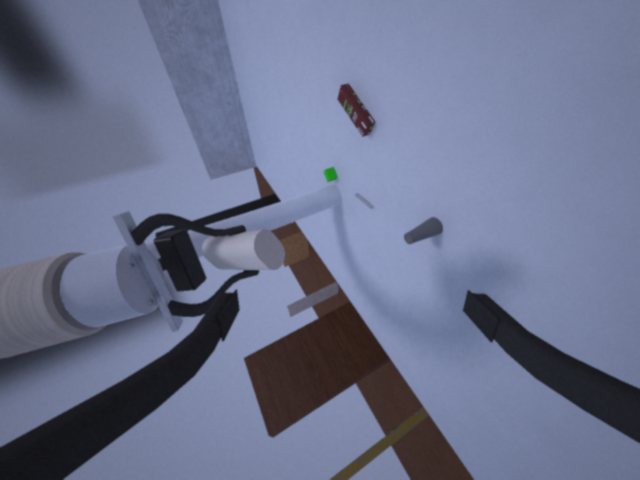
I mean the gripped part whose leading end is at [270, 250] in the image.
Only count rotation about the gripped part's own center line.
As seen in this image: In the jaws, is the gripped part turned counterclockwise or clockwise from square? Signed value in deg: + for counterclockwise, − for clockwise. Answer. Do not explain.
23.9
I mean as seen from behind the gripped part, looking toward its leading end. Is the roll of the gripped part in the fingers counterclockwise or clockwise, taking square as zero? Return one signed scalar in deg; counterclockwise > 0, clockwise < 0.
-23.9
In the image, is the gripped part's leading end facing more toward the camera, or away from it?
toward
